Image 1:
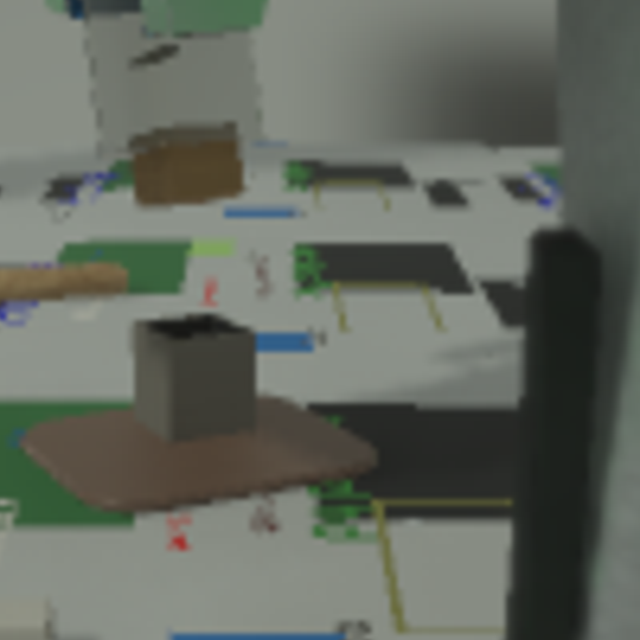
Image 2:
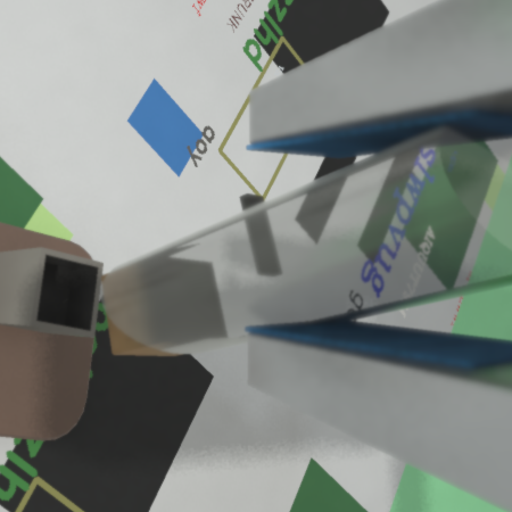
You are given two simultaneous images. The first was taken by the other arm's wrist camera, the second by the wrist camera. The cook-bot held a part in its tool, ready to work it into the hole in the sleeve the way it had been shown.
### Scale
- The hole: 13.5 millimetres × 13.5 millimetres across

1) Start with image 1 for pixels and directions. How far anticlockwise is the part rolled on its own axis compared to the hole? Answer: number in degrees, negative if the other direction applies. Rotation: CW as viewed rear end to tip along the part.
+7
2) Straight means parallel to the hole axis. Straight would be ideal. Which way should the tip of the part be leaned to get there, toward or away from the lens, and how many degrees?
Away from the lens, 13°
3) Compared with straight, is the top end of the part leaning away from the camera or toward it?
Away
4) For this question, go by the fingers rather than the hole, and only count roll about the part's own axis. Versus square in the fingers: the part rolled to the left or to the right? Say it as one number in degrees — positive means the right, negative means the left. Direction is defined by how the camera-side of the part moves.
-6
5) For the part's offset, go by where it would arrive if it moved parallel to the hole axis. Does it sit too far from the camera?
No.
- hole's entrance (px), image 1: (192, 326)
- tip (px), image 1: (191, 202)
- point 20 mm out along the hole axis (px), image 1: (191, 212)
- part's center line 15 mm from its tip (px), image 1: (179, 113)
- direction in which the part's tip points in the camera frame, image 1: [0.12, 0.98, 0.17]
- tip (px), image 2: (135, 317)
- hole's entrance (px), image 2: (68, 293)
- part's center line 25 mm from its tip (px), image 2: (264, 276)
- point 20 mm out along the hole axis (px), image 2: (136, 293)
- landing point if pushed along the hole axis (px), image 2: (57, 313)
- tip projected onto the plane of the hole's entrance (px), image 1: (192, 333)
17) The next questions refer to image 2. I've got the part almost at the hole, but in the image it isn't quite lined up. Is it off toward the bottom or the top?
bottom
